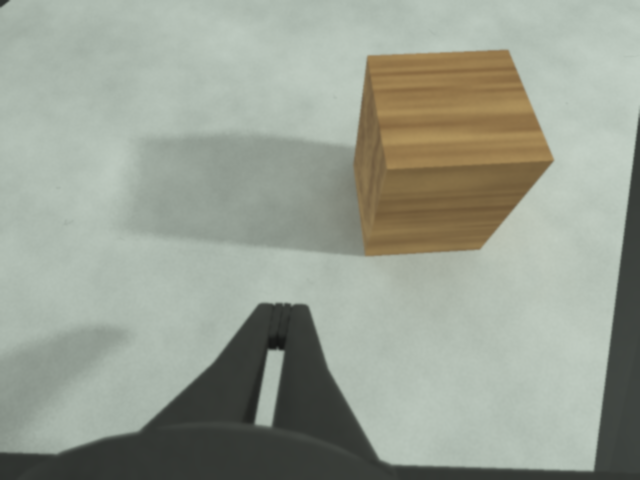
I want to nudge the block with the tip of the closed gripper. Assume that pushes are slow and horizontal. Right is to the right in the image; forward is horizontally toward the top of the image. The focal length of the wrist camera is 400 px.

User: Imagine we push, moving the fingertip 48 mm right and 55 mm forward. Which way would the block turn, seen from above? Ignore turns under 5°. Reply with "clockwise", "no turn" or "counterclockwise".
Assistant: no turn
